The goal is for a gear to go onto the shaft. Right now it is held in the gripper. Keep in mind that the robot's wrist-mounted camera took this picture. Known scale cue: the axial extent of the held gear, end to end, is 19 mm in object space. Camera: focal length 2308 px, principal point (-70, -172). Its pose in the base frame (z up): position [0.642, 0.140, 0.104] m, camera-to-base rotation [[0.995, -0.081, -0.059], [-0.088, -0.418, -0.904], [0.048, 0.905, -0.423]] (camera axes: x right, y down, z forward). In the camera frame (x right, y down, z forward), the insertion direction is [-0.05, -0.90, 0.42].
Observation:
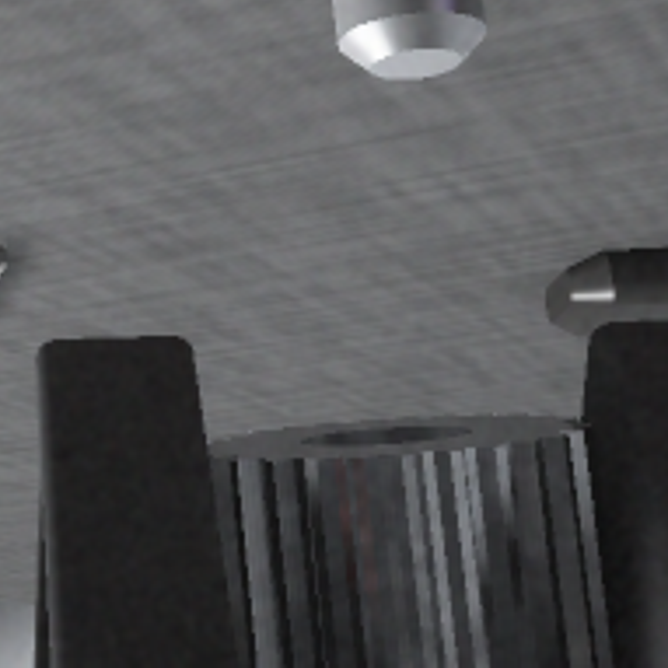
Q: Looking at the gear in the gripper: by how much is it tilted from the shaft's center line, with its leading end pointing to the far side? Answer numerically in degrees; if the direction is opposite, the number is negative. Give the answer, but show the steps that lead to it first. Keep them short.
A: If it were straight, the gear would be seen about 80° from end-on
It's seen about 95° from end-on
Its back end leans 95 - 80 = 15° to the far side, so its leading end points to the near side
=> -15
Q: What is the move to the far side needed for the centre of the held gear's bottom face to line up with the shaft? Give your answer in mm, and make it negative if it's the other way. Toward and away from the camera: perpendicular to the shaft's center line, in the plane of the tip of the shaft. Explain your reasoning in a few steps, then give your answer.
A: Leading end at (385, 435), shaft at (416, 64)
Gap along the axis ≈ 21.1 mm
Pushed straight on, it lands at (340, 85)
Its miss has a component of 12.0 px to the far side
Scale that way ≈ 5.16 px/mm
Offset = 12.0 / 5.16 = 2.3 mm
=> -2.3
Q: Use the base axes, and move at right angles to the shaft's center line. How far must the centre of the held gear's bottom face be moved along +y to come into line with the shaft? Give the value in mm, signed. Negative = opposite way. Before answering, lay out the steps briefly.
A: Move right ≈ 4.7 mm, along [0.99, 0.13, 0.00]
Move to the far side ≈ -2.3 mm, along [0.13, -0.99, 0.00]
y: 4.7 × 0.13 + -2.3 × -0.99 = 2.9 mm
=> +2.9
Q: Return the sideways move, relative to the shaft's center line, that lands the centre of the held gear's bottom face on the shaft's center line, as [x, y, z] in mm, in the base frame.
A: [4.3, 2.9, 0.0]
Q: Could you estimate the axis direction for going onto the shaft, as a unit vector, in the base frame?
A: [0.00, 0.00, -1.00]
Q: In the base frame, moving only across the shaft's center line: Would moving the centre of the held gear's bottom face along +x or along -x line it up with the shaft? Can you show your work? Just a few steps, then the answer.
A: Move right ≈ 4.7 mm, along [0.99, 0.13, 0.00]
Move to the far side ≈ -2.3 mm, along [0.13, -0.99, 0.00]
x: 4.7 × 0.99 + -2.3 × 0.13 = 4.4 mm
=> +x
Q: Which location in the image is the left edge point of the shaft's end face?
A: (369, 69)
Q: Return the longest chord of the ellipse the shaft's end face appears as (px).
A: 94
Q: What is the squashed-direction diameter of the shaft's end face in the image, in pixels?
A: 29
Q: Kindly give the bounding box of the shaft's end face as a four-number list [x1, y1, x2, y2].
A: [369, 48, 462, 79]
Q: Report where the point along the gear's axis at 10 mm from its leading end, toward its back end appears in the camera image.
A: (405, 617)
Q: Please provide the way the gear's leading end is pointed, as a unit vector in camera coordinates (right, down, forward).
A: [-0.08, -0.98, 0.18]
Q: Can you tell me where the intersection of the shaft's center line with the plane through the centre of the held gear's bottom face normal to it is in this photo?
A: (467, 421)
